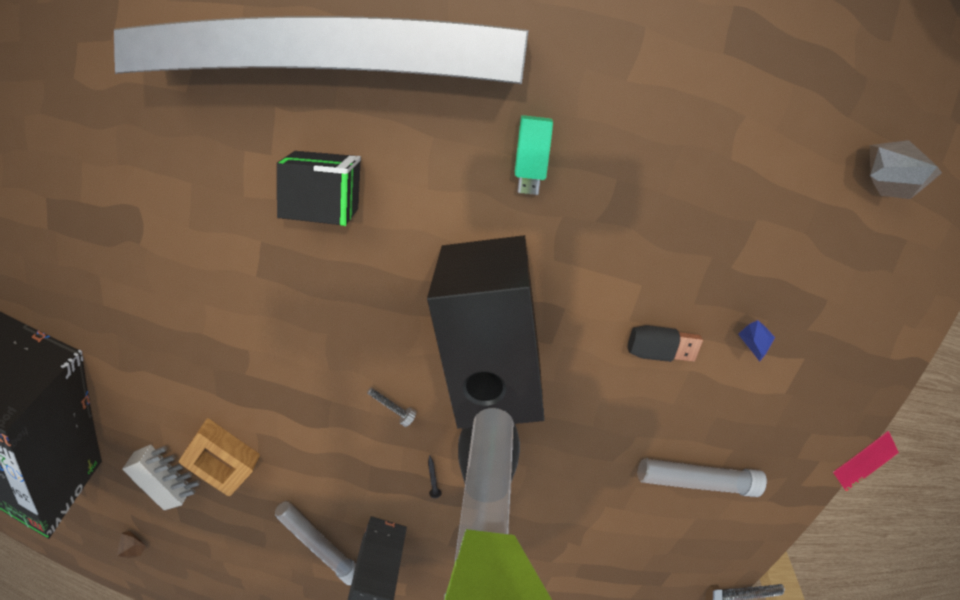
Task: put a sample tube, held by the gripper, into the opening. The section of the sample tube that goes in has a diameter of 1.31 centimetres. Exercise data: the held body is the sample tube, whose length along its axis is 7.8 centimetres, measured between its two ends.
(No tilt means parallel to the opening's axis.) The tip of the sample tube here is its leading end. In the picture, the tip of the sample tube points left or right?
right
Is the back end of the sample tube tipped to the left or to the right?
left
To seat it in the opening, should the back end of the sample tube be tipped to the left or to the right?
right
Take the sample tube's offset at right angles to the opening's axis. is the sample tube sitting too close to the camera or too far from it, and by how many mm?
too close to the camera, 4.9 mm
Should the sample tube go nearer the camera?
No
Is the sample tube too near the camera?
Yes
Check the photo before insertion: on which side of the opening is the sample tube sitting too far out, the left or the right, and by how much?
The right, 3.8 mm
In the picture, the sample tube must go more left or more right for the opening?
More left
